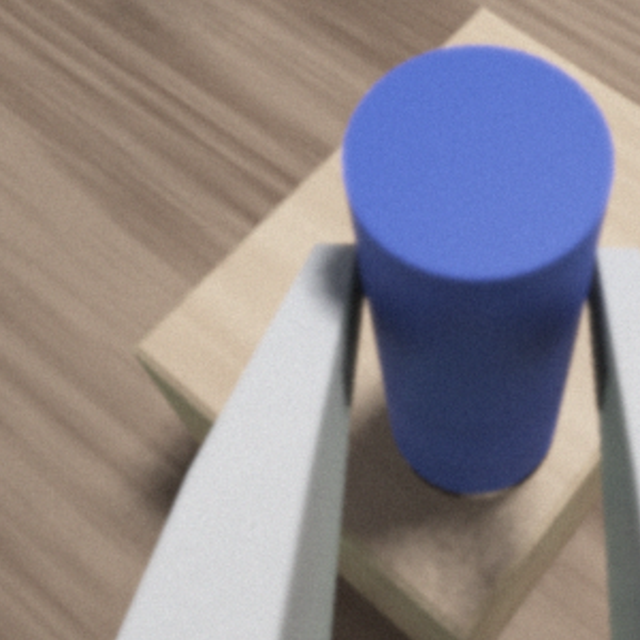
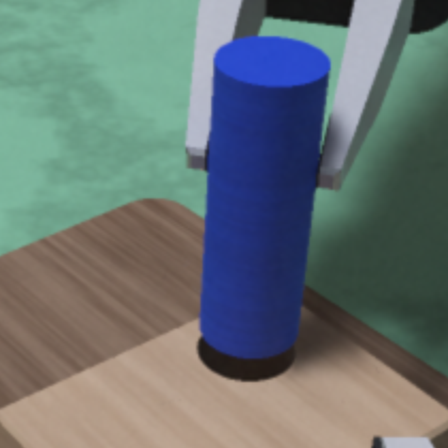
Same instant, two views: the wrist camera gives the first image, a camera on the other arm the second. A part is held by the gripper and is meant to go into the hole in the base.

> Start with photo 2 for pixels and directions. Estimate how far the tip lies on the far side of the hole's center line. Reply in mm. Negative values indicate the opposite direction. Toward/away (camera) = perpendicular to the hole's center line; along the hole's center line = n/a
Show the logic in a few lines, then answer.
Photo 2: tip at (248, 327), hole at (246, 349)
Photo 1: tip at (474, 408), hole at (474, 416)
Let g be the gap along the axis, d the offset away from photo 2's camera, and s the offset to the right in photo 2
s ≈ 0.2 mm
In photo 2 it looks 5.7 mm out along the axis: 0.78 g + 0.63 d = 5.7
In photo 1 it looks 1.1 mm out along the axis: 0.31 g - 0.94 d - 0.14 s = 1.1
Solving: g = 6.5 mm, d = 1.0 mm
=> 1.0
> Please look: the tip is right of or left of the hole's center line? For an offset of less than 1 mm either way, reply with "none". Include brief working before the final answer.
Tip at (248, 327), hole at (246, 349)
Gap along the axis ≈ 6.5 mm
Pushed straight in, it lands at (247, 347)
Its miss has a component of 0.8 px right
Scale that way ≈ 4.0 px/mm
Offset = 0.8 / 4.0 = 0.2 mm
=> none
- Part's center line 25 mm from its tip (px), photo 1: (475, 344)
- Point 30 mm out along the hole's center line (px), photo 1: (475, 341)
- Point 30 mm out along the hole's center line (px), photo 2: (254, 250)
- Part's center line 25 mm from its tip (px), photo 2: (256, 243)
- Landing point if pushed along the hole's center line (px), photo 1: (473, 422)
